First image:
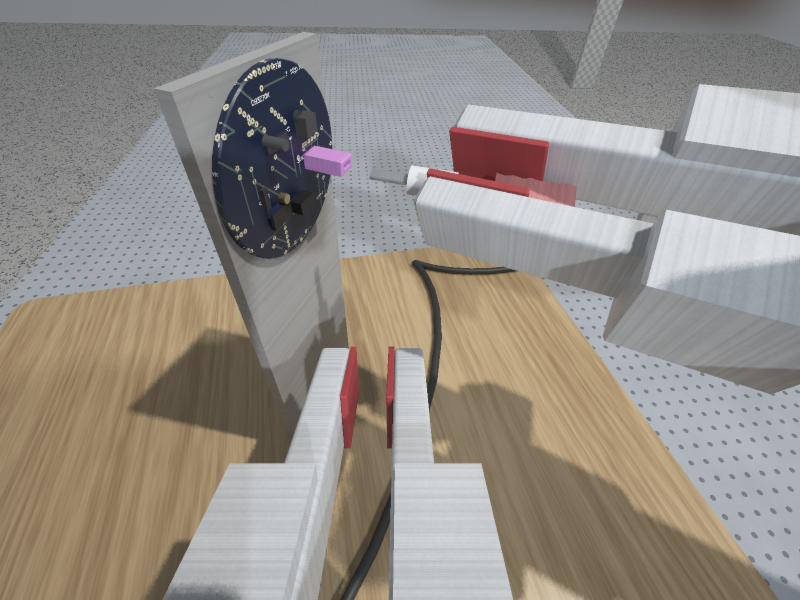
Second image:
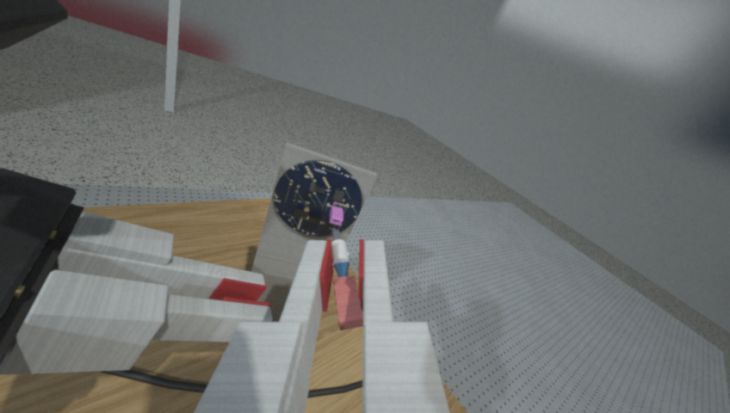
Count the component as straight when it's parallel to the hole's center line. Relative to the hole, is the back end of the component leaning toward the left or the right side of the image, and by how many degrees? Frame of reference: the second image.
Toward the right side, 6.4 degrees
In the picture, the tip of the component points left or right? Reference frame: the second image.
left
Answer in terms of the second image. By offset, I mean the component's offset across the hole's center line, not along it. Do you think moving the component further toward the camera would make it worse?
No
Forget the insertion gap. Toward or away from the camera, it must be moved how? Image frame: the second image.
Toward the camera
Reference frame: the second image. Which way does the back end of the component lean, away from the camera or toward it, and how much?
Away from the camera, 2.5 degrees.
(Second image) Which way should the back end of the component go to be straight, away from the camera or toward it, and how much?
Toward the camera, 2.5 degrees.
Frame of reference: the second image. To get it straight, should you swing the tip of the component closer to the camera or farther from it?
farther
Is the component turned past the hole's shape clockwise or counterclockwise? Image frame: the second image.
counterclockwise
